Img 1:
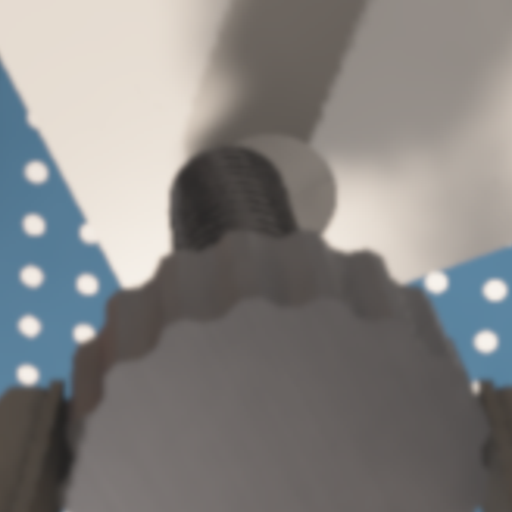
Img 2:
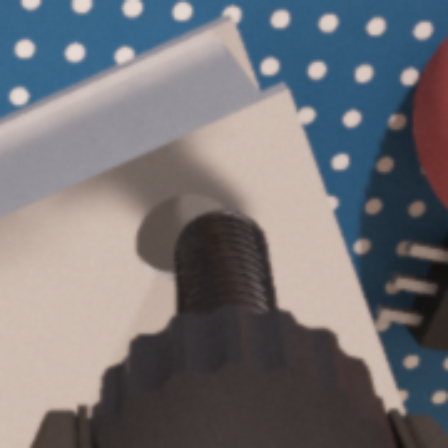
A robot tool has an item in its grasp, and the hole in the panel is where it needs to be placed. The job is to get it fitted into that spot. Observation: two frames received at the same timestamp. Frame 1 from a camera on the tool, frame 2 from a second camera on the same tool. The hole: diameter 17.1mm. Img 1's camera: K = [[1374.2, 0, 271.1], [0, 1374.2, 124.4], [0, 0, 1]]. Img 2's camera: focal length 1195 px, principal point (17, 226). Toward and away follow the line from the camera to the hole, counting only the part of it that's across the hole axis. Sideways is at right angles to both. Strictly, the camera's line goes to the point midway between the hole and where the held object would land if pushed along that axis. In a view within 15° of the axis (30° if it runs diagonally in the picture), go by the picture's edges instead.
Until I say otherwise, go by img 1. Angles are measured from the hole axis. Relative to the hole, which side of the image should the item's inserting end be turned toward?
Right
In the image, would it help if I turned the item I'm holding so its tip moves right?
Yes
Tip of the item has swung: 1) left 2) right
1
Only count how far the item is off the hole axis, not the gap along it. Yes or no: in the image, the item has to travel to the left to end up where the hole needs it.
No
